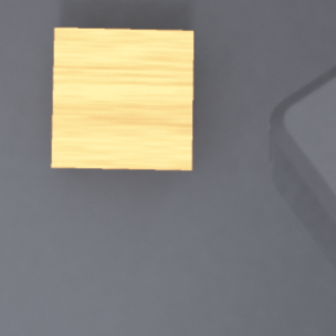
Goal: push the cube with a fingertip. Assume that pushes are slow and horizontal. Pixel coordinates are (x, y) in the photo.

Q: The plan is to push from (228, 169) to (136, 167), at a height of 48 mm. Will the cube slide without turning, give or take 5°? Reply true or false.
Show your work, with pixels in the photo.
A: In the photo, it goes mostly left.
The center of mass is at (119, 102).
The push's line passes below the center of mass.
Pushing left, below the center of mass, turns it clockwise.
Answer: false
